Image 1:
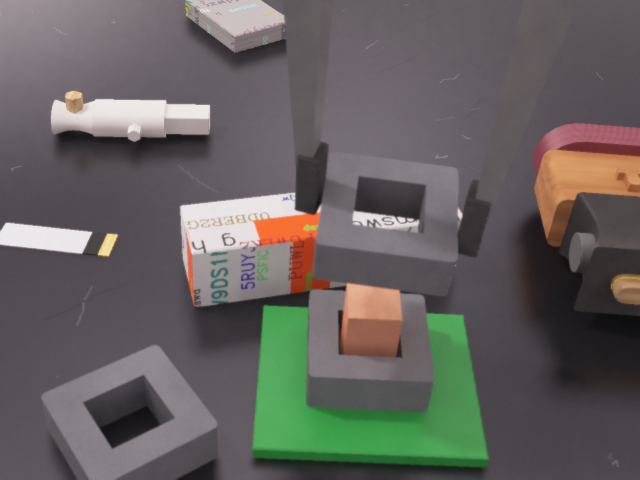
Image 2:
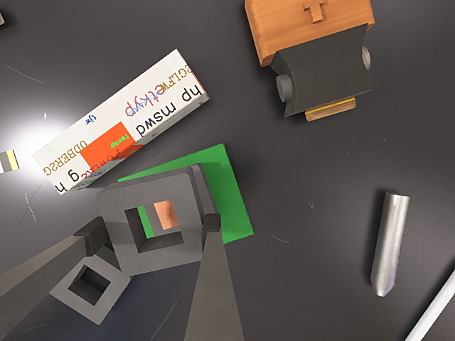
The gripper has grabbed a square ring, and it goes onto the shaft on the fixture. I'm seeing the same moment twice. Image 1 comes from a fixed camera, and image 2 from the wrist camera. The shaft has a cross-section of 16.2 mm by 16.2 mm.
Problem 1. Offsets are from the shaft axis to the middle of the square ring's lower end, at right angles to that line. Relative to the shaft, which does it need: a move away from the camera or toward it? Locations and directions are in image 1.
toward
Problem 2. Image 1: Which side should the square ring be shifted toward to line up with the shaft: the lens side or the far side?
the lens side
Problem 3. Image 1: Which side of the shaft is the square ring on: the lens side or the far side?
the far side
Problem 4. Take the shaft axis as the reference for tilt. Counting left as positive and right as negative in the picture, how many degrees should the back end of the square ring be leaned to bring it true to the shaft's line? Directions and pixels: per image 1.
2°
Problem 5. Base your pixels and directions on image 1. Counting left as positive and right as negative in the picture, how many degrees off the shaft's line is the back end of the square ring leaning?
-2°
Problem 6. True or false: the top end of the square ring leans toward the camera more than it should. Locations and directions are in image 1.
True
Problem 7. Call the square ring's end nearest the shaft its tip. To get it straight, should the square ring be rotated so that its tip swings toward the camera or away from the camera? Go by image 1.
Toward the camera
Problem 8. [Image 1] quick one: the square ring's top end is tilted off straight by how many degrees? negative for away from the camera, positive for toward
+7°
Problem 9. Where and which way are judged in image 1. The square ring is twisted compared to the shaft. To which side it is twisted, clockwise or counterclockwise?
Clockwise
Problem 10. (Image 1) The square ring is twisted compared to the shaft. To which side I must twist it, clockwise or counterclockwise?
Counterclockwise
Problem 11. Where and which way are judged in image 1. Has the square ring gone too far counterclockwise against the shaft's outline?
No
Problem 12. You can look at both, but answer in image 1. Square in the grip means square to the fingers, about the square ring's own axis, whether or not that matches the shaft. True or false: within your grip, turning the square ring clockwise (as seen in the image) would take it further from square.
False
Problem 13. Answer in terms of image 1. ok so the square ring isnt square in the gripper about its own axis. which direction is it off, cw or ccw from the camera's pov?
ccw
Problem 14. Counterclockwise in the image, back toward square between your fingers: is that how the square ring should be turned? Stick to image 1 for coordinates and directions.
No
